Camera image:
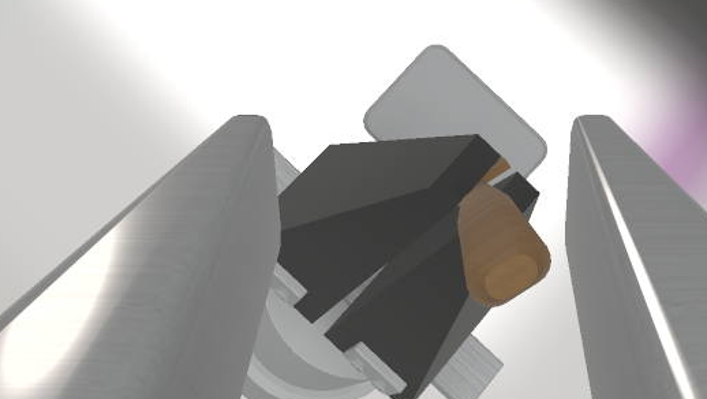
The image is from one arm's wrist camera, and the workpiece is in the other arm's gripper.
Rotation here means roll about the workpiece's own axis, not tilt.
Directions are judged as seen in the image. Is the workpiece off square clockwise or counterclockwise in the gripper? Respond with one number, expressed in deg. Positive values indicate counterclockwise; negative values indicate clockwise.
-14

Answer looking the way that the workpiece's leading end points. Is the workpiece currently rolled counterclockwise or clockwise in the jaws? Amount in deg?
14° counterclockwise
